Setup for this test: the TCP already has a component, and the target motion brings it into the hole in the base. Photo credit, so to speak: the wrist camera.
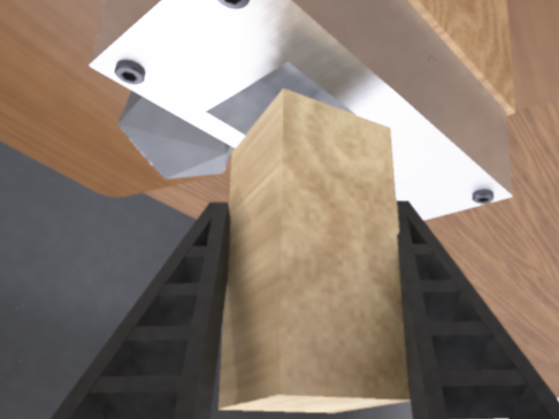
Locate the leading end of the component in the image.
(308, 139)
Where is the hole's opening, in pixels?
(288, 119)
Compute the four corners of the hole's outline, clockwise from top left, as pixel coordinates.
(204, 111), (287, 61), (371, 126), (288, 161)
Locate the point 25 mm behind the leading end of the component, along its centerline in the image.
(310, 259)
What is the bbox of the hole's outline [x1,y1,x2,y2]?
[204, 61, 371, 161]
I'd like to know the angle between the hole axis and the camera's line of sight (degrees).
56
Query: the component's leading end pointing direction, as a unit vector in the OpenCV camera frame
[-0.02, -0.93, 0.37]
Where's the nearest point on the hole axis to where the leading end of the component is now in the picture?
(285, 151)
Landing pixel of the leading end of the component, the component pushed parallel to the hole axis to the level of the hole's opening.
(311, 106)
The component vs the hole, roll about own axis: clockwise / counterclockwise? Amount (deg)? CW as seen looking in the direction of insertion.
17° counterclockwise
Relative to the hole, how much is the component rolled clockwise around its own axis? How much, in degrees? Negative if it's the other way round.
-17
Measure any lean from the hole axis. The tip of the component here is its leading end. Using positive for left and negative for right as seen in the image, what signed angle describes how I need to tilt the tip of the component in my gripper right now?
-5°
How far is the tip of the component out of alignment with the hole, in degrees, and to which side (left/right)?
5 degrees, left
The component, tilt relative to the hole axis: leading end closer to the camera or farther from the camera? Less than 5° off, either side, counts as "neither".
neither
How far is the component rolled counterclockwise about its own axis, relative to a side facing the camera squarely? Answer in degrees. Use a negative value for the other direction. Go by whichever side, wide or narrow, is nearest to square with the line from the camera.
-30
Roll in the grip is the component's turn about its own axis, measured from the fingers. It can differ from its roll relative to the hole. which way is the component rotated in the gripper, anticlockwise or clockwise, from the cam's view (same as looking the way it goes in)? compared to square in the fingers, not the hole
clockwise
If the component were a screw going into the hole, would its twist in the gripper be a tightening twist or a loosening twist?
It would be a tightening twist of 30 degrees.
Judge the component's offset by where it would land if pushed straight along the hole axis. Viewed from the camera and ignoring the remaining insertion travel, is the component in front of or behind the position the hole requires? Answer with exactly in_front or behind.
in_front
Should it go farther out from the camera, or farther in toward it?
Farther out from the camera, 5.3 mm.
